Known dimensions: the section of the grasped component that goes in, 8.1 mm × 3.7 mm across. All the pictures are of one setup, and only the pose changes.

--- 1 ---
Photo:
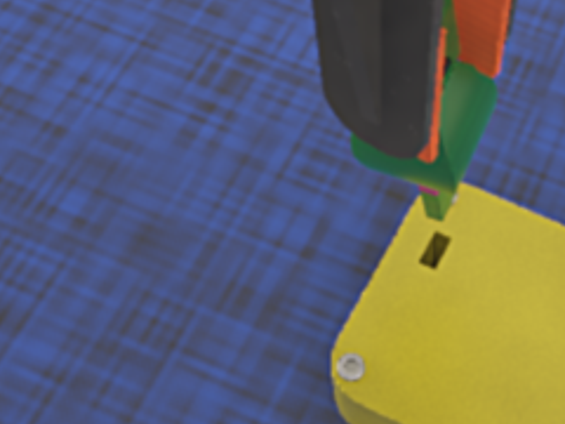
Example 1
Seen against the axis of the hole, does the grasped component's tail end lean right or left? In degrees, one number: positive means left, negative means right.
8

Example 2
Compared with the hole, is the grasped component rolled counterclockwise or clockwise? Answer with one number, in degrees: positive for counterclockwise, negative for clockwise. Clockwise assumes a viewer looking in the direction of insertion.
3

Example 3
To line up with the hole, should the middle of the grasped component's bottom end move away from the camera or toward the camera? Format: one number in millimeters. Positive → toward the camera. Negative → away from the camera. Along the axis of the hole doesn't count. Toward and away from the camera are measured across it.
-1.8

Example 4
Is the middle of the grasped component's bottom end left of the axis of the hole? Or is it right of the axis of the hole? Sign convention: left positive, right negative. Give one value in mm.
-0.6

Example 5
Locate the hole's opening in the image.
(435, 250)

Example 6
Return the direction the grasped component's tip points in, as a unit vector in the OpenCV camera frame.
[0.10, 0.55, 0.83]

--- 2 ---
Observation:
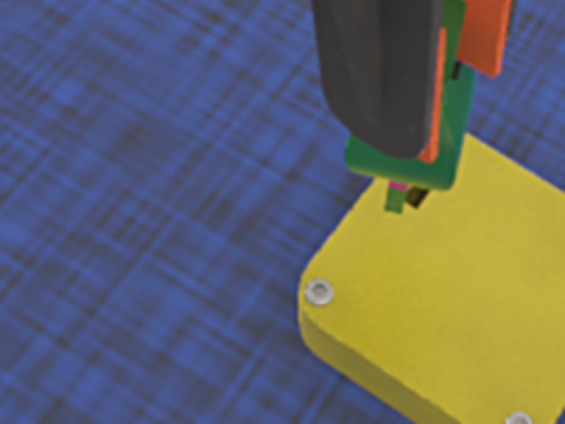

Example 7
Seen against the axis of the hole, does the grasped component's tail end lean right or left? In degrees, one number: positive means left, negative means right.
0

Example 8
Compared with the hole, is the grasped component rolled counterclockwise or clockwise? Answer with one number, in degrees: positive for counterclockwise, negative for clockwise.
22

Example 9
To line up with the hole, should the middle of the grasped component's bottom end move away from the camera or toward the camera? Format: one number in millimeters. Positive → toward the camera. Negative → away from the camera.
-10.4

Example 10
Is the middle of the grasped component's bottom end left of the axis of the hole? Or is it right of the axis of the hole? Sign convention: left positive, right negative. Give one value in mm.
4.3

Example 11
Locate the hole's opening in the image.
(419, 190)

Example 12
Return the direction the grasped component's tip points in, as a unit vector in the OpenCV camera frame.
[-0.13, 0.51, 0.85]

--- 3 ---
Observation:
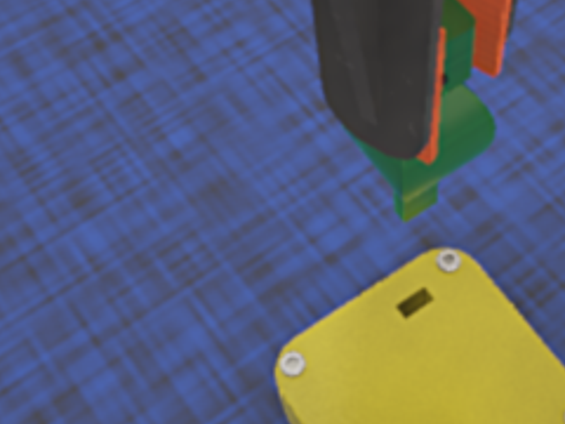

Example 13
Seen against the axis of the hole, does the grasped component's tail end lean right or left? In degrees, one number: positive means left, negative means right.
0

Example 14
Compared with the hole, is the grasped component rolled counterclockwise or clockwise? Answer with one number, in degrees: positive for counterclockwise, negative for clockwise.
0

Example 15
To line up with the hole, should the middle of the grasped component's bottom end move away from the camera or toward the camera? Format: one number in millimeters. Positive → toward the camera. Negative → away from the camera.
-2.1

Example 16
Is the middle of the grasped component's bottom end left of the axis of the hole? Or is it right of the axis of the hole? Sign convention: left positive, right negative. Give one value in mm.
0.0

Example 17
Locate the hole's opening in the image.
(415, 302)

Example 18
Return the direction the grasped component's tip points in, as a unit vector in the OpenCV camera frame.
[-0.03, 0.56, 0.83]

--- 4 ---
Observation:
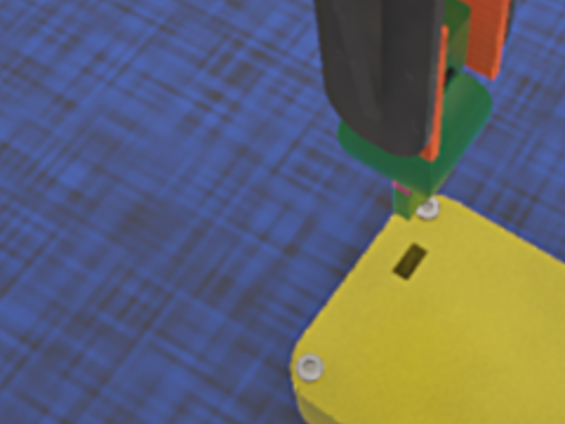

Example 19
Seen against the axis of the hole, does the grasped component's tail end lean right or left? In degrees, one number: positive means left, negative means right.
0

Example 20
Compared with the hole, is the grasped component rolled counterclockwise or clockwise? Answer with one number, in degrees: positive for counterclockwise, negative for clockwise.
0

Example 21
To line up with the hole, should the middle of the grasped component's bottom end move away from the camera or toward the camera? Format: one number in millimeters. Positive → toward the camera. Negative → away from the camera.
0.0

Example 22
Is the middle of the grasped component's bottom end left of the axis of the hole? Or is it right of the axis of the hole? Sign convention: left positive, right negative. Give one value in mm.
0.0

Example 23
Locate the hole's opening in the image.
(410, 261)

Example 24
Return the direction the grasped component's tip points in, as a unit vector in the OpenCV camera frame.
[-0.05, 0.54, 0.84]

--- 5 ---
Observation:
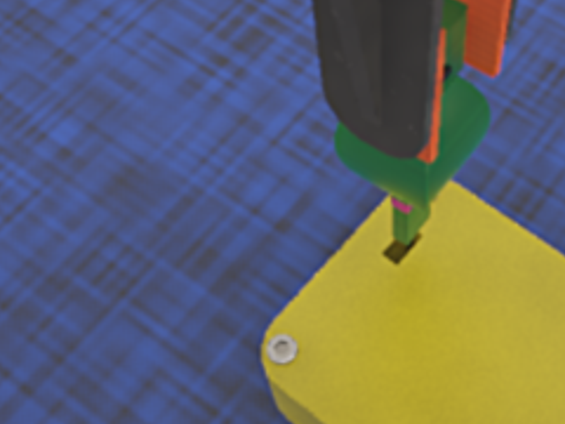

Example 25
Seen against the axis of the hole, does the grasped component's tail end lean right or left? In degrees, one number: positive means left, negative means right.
-1

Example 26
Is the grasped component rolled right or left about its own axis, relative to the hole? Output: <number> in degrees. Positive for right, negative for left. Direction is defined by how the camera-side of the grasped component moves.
4

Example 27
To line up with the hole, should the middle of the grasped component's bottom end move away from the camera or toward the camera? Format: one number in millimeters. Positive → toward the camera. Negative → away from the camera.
-0.9

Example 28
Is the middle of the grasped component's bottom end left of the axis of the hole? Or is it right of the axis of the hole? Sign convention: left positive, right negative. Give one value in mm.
-1.6

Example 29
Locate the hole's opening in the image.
(402, 244)

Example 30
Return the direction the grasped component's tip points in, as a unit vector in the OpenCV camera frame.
[-0.04, 0.64, 0.77]

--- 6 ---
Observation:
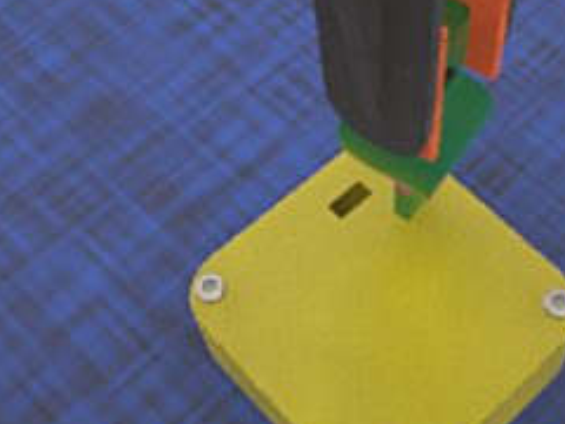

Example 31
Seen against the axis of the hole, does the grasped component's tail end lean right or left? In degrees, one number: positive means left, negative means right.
-1

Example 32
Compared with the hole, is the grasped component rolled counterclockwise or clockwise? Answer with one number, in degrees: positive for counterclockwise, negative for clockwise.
13

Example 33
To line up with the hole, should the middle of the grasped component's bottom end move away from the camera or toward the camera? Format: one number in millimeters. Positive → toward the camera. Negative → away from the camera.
-2.0

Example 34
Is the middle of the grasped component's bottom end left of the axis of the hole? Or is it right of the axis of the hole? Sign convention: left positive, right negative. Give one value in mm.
-12.0

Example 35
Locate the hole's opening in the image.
(350, 199)

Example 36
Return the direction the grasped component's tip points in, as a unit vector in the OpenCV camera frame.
[-0.05, 0.54, 0.84]
